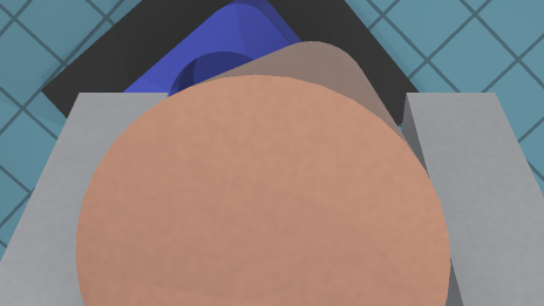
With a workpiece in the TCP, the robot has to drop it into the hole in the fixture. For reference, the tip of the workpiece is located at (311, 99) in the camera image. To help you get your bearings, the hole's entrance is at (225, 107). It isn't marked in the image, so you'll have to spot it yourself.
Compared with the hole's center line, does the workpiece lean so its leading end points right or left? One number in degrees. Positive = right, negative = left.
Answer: +4

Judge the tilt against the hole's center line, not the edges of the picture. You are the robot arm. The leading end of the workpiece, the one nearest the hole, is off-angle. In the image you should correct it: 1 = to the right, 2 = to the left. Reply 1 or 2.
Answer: 2

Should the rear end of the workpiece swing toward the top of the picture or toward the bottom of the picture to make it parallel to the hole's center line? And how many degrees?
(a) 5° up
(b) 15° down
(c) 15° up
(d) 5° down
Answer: d

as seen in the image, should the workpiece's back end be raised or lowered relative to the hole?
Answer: it should be lowered.

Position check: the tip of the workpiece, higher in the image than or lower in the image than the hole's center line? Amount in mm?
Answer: 3.3 mm higher

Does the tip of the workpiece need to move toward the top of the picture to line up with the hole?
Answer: no
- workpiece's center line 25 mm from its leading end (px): (307, 111)
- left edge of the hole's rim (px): (168, 107)
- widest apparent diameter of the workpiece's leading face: 116 px
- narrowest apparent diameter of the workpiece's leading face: 114 px
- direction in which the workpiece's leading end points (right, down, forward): [0.07, -0.12, 0.99]

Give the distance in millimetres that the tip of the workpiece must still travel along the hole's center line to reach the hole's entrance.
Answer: Unclear from nearly end-on: roughly 0 to 8 mm. A side view would settle it.
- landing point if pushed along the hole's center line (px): (310, 96)
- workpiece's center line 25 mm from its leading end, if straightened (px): (315, 120)
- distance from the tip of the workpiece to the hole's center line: 24.2 mm
